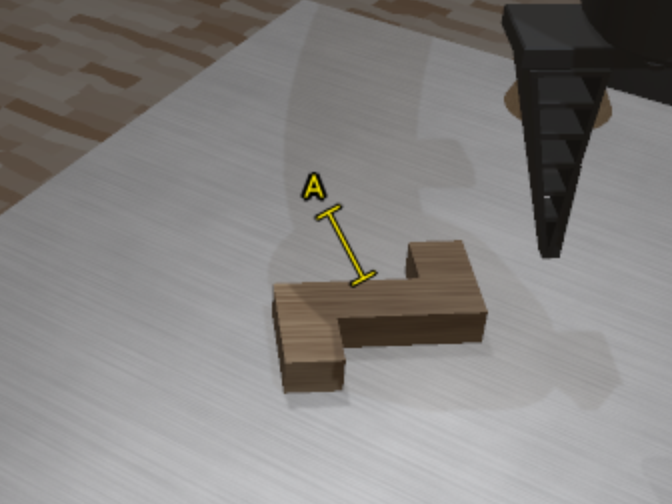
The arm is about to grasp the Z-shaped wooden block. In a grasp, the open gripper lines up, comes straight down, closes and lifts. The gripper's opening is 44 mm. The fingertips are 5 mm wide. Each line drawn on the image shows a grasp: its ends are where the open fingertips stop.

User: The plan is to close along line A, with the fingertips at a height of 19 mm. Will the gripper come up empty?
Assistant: Yes
